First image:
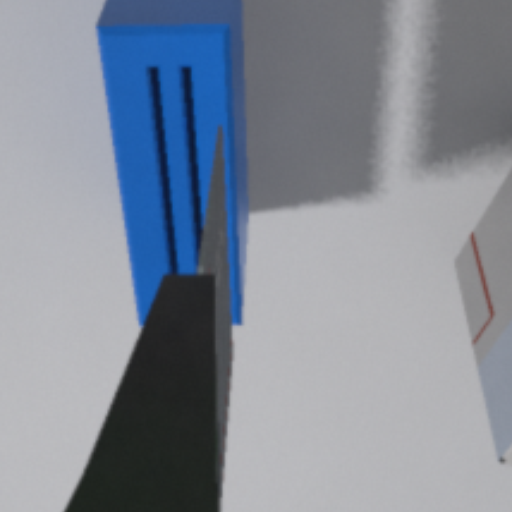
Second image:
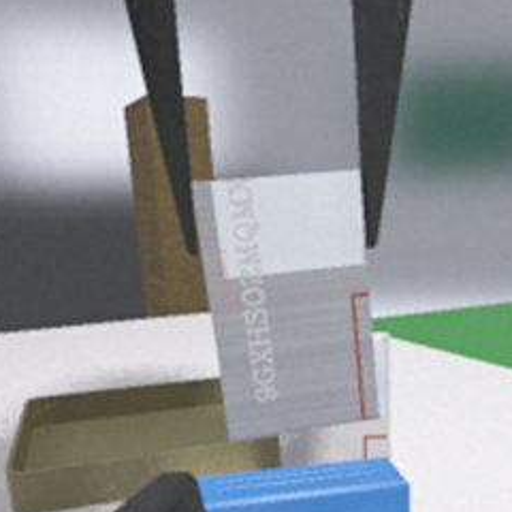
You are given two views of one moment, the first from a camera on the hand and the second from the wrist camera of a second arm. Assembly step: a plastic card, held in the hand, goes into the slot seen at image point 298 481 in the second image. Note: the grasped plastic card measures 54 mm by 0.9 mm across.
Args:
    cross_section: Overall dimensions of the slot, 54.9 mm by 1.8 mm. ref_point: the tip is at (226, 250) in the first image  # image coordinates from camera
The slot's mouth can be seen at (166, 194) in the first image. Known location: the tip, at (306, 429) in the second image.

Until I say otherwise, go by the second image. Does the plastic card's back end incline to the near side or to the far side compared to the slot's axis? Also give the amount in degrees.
Near side, 1°
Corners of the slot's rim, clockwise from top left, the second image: (217, 489), (373, 471), (375, 473), (218, 491)

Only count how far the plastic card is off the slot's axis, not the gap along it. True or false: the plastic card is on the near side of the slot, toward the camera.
False

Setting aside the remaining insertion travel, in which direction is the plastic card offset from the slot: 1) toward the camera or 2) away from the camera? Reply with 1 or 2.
2
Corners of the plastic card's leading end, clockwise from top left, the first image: (218, 132), (223, 132), (233, 348), (229, 348)
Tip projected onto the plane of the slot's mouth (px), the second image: (308, 465)
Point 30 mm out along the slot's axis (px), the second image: (293, 396)
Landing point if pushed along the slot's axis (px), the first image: (229, 217)
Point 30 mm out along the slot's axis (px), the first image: (153, 269)

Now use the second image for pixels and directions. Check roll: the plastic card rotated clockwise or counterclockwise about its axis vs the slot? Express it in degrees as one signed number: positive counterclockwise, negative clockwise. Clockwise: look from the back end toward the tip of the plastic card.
0

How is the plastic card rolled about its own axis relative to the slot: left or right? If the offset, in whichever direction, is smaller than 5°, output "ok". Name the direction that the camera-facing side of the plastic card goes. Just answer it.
ok
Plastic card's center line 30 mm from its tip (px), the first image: (218, 325)
